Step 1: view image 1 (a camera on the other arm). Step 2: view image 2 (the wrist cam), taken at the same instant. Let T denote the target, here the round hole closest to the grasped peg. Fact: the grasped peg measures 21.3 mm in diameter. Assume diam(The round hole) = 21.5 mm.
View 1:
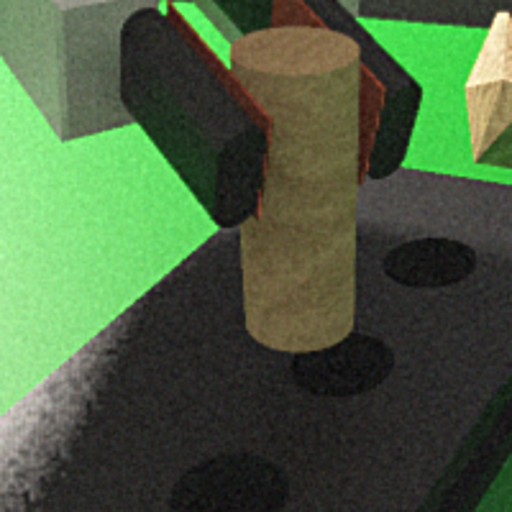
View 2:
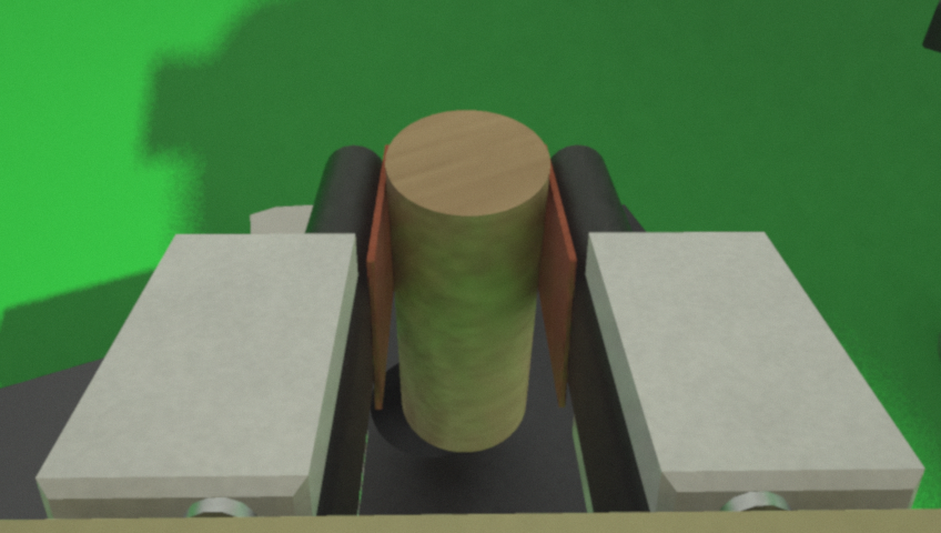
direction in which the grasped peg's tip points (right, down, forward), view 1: [-0.01, 0.74, 0.67]
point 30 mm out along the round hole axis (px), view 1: (326, 233)
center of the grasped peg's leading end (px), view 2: (464, 398)
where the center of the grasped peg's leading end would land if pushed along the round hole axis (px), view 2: (458, 430)

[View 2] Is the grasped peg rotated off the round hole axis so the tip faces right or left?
right

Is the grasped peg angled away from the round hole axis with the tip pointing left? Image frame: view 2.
no
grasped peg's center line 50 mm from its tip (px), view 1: (294, 66)
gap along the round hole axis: 10.8 mm
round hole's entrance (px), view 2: (428, 405)

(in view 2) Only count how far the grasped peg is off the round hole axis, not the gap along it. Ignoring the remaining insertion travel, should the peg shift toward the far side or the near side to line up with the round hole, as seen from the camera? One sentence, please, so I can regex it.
It should shift toward the far side.

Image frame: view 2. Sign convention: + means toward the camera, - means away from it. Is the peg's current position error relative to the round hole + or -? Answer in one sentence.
The error is +.
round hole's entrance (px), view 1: (342, 363)
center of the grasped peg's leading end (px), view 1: (299, 320)
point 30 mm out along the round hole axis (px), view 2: (442, 304)
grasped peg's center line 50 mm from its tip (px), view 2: (467, 175)

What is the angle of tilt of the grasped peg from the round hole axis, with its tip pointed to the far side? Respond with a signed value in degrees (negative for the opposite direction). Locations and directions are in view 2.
-2.5

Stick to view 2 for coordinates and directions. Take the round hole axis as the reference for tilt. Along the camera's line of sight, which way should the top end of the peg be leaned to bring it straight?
Toward the camera
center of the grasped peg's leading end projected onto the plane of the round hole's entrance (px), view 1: (306, 363)

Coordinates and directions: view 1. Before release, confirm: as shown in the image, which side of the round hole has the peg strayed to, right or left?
Left
